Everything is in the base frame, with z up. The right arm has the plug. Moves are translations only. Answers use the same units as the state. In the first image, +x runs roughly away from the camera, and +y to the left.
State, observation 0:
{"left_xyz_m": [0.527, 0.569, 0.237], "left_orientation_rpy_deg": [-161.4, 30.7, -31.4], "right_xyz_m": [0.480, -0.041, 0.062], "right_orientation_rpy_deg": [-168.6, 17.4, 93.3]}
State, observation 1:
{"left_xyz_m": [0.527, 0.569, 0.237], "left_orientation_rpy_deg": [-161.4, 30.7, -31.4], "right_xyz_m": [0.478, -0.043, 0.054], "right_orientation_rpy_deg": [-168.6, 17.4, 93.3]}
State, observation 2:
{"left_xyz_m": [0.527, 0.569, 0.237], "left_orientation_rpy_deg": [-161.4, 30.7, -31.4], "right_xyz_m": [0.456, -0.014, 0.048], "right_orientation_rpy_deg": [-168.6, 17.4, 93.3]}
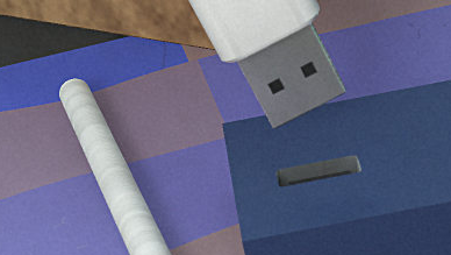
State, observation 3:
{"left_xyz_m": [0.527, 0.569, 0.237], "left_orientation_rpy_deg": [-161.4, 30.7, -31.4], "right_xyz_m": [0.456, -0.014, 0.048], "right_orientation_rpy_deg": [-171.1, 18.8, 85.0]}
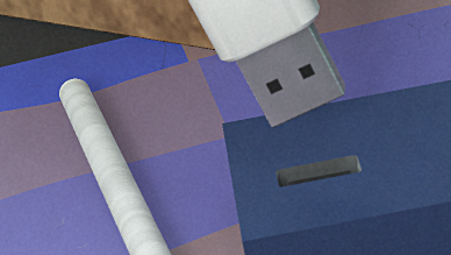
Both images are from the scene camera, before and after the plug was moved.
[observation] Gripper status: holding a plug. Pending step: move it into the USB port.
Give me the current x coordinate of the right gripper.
0.456 m
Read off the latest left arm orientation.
[-161.4, 30.7, -31.4]
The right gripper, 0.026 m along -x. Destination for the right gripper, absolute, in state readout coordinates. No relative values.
[0.430, -0.014, 0.048]
